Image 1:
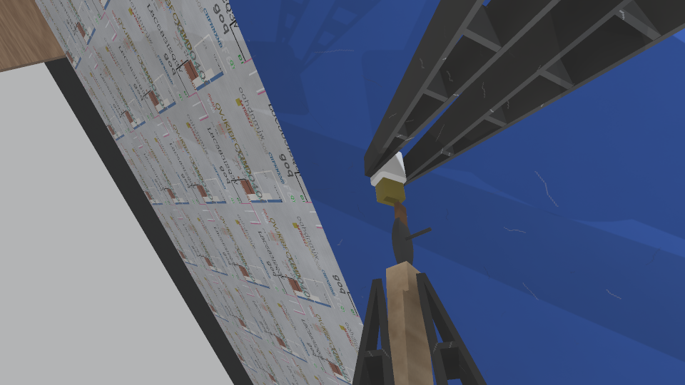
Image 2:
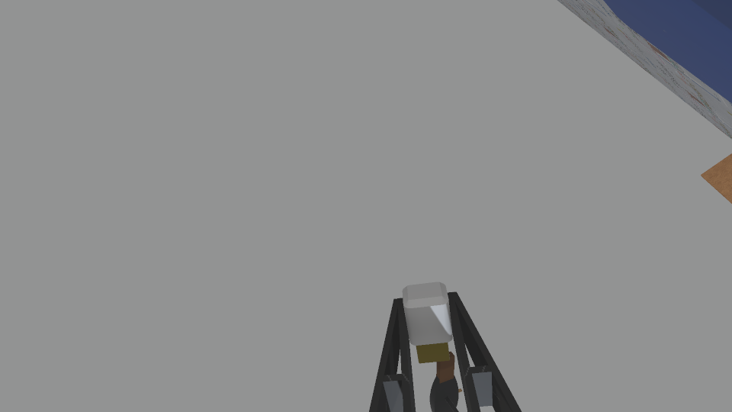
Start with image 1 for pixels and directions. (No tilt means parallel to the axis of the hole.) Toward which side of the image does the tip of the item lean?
Right
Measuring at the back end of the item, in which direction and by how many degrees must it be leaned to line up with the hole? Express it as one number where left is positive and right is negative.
-4°
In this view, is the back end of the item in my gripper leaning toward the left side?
Yes
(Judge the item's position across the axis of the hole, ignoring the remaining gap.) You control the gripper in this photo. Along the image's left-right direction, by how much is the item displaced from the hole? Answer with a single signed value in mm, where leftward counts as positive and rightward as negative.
-2.9 mm
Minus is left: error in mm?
2.9 mm
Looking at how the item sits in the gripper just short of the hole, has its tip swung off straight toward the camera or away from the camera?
Its tip has swung 6° away from the camera.
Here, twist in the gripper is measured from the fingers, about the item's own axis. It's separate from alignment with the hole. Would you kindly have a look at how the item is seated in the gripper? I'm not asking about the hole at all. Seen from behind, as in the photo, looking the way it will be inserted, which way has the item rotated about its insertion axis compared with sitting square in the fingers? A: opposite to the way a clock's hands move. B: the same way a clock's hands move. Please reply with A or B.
A
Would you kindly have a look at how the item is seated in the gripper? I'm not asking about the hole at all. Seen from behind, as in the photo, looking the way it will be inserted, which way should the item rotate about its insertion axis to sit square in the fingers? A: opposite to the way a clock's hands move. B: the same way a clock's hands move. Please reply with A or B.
B
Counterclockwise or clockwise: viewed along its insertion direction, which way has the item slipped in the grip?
It has slipped counterclockwise in the grip.
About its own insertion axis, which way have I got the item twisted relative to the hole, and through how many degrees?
Clockwise, through 24 degrees.
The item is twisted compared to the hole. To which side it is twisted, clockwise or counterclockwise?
Clockwise
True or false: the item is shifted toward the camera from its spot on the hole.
False
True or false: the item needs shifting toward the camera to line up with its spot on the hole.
True
